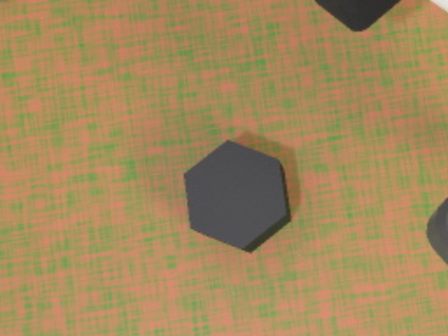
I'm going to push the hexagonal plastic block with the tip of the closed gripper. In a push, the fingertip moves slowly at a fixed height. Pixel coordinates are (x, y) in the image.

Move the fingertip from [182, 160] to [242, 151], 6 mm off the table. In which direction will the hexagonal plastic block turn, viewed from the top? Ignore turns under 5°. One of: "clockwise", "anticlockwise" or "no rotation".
clockwise
